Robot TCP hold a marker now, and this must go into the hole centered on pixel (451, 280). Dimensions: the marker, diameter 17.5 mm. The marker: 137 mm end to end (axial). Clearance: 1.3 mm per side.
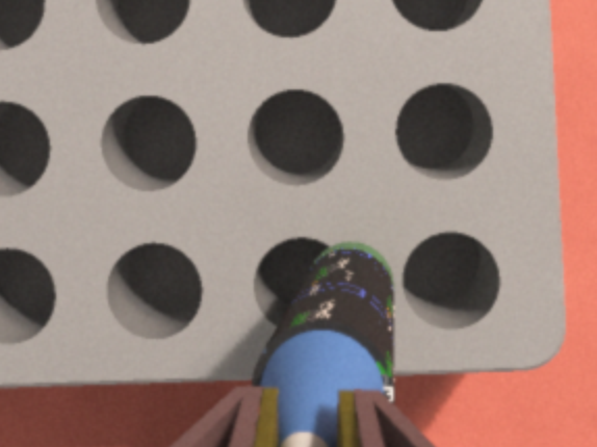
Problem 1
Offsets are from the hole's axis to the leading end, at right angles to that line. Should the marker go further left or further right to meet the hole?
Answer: right
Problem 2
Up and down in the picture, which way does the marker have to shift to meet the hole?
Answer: Up
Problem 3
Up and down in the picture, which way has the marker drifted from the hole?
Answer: Down
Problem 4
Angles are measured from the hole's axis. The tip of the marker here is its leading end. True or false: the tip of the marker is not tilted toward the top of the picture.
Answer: True
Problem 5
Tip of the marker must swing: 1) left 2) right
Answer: 1
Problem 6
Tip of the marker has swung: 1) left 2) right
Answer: 2
